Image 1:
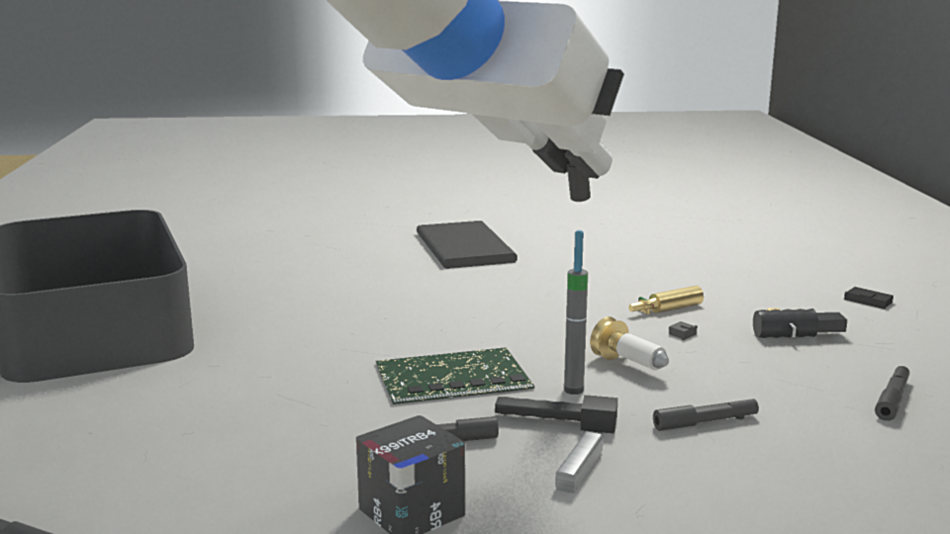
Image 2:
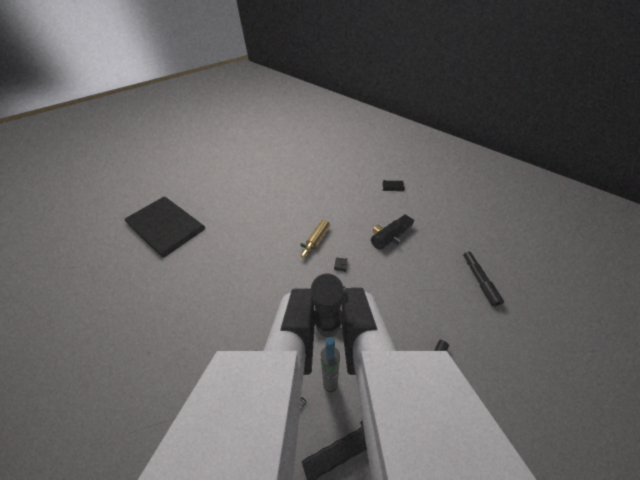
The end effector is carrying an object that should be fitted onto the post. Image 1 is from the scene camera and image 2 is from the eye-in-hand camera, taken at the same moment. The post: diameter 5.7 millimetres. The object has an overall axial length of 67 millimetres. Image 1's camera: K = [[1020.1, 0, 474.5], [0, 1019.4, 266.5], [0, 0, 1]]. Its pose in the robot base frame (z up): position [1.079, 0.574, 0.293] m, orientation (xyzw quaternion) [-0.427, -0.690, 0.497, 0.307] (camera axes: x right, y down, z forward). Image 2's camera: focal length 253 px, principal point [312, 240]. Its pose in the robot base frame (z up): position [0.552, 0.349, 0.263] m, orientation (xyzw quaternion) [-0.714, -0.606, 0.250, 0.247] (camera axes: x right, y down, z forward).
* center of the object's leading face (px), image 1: [580, 197]
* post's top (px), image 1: [579, 230]
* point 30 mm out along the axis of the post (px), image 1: [580, 184]
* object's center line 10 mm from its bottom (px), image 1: [579, 183]
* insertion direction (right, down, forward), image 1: [0.00, 0.95, 0.32]
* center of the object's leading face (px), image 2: [328, 324]
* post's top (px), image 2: [330, 341]
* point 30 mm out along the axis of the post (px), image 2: [329, 320]
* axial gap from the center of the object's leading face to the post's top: 21.0 mm
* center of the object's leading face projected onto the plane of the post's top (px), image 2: [328, 338]
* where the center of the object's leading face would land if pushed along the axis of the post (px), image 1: [579, 229]
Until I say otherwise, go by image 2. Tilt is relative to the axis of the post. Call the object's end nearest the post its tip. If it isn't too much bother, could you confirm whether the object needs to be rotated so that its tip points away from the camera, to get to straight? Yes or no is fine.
No
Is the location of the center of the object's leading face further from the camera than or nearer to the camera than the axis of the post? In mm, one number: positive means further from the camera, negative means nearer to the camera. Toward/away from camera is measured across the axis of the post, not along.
1.5
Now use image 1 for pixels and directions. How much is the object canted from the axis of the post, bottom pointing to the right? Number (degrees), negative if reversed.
7
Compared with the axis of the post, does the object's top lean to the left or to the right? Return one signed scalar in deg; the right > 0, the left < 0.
-7
